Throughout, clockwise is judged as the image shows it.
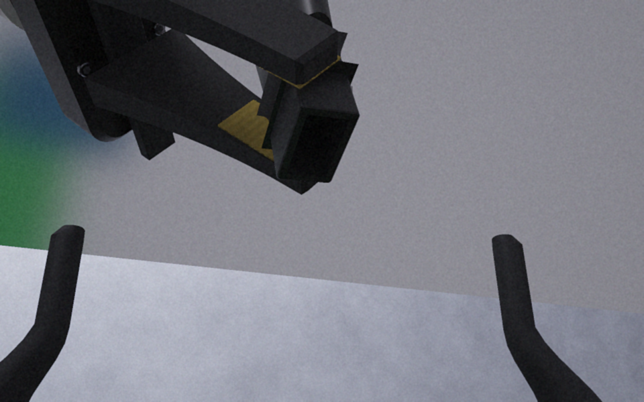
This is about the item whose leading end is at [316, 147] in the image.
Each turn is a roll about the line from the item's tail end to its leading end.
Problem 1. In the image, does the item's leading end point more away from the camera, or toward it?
Toward

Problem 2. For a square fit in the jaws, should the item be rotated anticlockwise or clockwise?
Anticlockwise

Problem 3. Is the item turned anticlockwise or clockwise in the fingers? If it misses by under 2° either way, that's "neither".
Clockwise
